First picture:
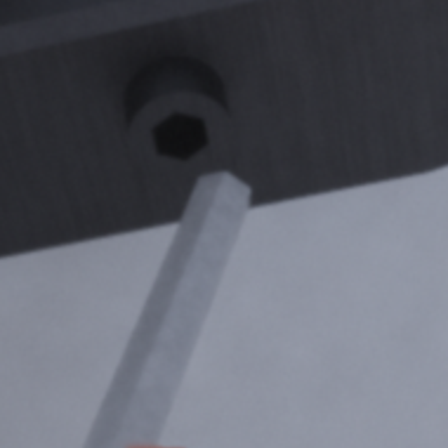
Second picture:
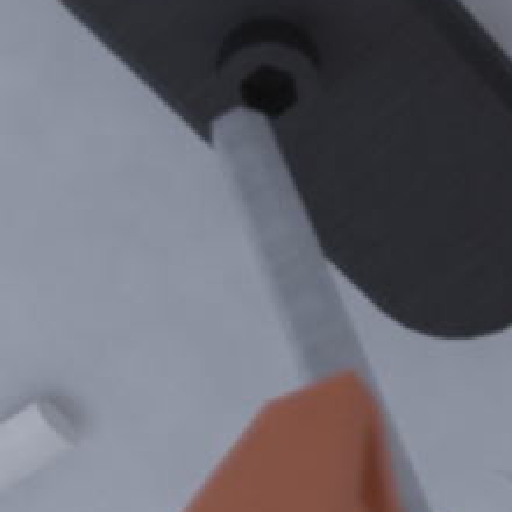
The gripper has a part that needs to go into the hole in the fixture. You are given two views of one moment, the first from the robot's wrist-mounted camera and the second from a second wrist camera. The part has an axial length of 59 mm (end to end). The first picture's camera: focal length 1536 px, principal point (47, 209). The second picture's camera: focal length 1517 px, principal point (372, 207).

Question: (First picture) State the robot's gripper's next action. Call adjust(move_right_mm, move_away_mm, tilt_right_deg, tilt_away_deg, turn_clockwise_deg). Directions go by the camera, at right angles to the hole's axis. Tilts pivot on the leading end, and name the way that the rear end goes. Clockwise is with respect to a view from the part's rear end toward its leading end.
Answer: adjust(-3.1, 1.1, 22, -2, -14)
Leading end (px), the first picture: (224, 191)
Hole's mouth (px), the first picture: (180, 136)
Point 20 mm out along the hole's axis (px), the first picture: (201, 270)
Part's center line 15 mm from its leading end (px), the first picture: (176, 308)
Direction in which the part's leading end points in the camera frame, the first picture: [0.34, -0.65, 0.68]
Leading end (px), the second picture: (237, 127)
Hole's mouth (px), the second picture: (269, 92)
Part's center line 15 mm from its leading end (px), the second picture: (285, 247)
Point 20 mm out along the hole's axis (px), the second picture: (271, 192)
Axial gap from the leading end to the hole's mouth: 11.1 mm
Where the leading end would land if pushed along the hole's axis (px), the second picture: (238, 75)
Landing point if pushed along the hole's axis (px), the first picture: (211, 121)
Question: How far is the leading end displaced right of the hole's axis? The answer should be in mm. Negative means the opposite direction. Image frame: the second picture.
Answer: -2.9
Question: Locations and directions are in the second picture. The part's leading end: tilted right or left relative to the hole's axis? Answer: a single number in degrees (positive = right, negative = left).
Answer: -15
